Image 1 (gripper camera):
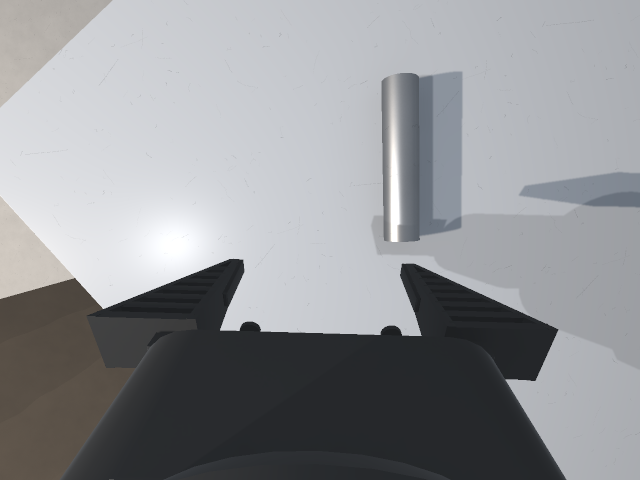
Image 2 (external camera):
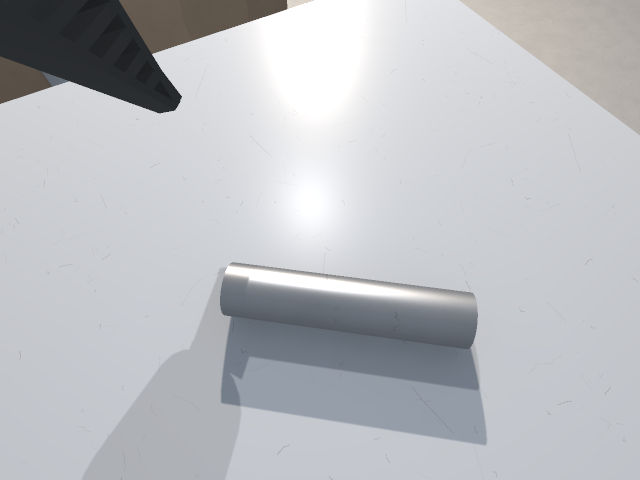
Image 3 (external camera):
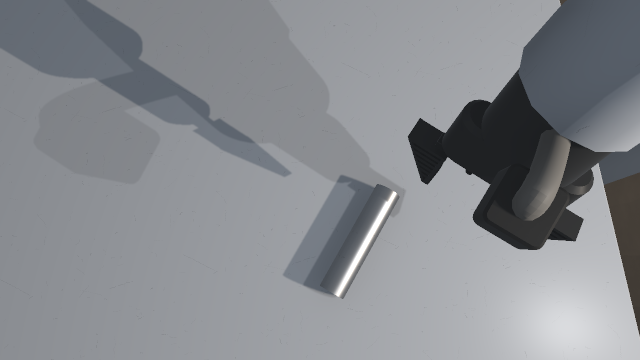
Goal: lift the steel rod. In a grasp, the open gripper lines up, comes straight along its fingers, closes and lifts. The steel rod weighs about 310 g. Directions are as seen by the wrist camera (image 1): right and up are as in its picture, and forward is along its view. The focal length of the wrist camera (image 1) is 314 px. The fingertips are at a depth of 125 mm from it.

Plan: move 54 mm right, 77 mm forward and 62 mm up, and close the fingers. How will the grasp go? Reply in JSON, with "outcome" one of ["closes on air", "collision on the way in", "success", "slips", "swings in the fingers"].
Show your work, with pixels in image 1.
Open fingertips: [357, 158] and [454, 160]
Their height above the table: 10 mm
Way in: clear.
The fingers overlap it by 14 mm from their tips.
Width at the pads: 22 mm
Once gripped, the pads press on it head-on.
Weight: about 310 g
Center of mass: [400, 162]
The pads can hold that.
Answer: {"outcome": "success"}
